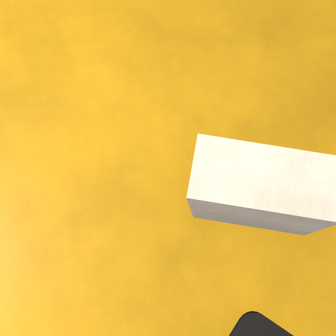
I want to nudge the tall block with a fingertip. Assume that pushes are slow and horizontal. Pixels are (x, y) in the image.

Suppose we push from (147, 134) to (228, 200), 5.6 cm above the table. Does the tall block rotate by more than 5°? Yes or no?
Yes
